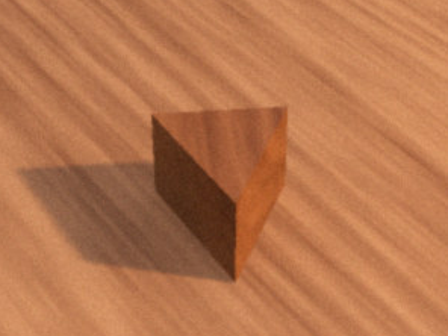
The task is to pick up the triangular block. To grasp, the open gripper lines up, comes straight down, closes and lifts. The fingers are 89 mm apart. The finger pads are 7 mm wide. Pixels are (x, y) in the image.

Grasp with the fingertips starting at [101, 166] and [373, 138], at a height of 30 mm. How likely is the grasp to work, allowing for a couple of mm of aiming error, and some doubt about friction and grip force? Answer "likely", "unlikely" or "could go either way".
could go either way
